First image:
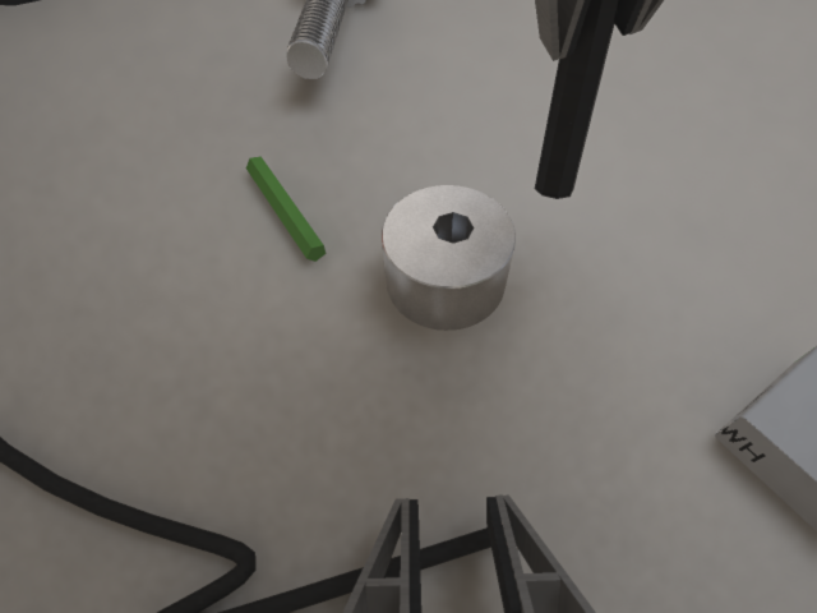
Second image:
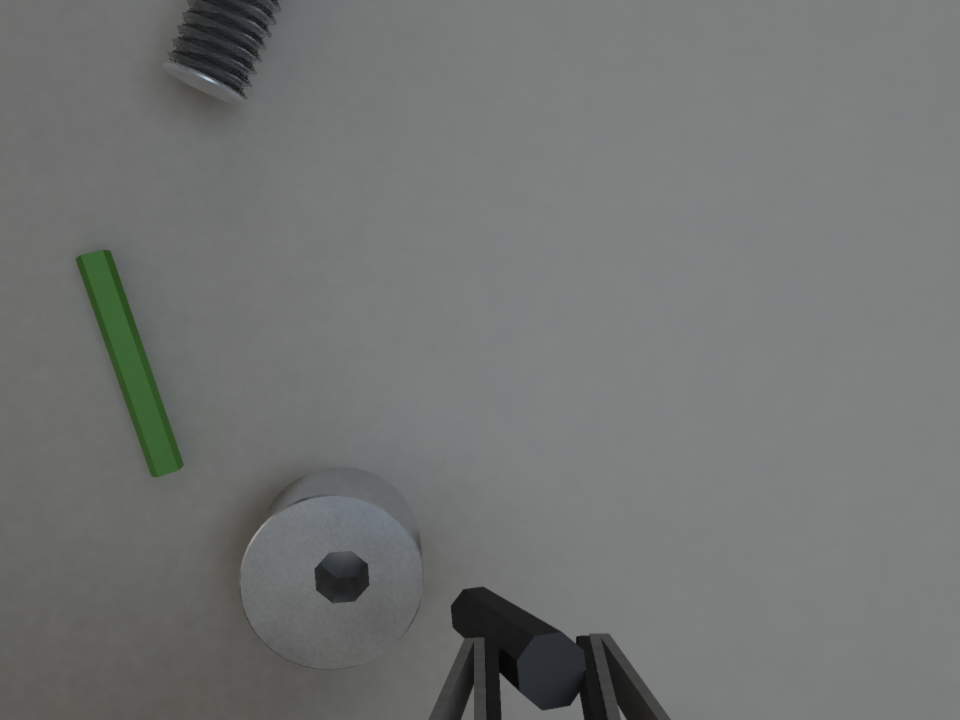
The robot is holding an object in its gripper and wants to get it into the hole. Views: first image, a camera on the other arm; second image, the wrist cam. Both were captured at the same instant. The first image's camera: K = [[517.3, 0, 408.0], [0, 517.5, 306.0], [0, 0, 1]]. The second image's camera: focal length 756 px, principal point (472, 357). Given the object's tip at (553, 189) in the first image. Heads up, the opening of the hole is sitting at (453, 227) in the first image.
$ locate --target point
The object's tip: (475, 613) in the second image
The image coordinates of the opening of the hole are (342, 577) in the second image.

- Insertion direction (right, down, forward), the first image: [0.03, 0.54, 0.84]
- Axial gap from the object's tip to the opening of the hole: 13 mm
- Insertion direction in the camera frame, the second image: [-0.11, -0.10, 0.99]
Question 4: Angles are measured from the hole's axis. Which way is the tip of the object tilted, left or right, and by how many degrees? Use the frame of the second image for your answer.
Left, 7 degrees
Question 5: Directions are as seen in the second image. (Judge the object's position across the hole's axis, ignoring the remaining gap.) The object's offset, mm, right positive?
32 mm
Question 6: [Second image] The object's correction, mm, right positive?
-32 mm
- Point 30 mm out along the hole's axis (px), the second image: (333, 632)
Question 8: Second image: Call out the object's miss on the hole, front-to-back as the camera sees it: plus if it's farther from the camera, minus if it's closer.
+7 mm
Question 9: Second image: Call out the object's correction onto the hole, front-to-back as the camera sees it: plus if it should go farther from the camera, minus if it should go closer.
-7 mm
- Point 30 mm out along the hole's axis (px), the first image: (458, 160)
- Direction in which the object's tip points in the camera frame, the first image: [-0.01, 0.75, 0.66]
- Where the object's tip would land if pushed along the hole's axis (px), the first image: (546, 216)
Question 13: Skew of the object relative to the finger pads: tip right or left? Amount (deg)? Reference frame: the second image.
Left, 14°
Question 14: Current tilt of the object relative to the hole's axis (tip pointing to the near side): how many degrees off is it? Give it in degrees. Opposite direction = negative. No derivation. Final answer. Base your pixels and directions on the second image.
-15
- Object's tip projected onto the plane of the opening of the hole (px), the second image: (470, 591)
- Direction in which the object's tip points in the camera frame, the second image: [-0.22, 0.16, 0.96]
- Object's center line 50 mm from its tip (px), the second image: (538, 660)
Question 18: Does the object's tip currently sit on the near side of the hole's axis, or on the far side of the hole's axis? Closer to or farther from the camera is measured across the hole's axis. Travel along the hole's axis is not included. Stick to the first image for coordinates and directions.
Far side
